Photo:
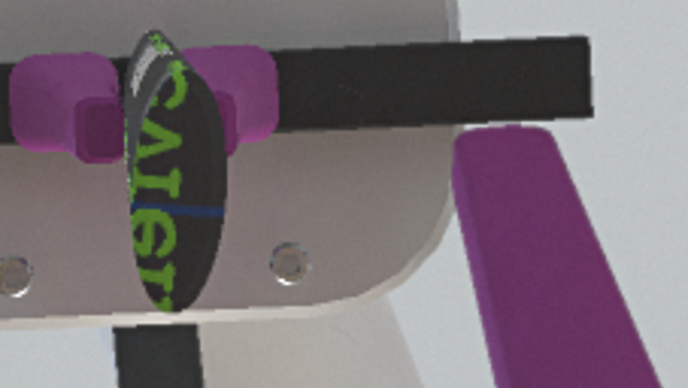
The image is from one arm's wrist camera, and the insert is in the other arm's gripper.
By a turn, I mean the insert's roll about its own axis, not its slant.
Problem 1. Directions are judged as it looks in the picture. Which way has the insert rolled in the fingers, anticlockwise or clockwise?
clockwise
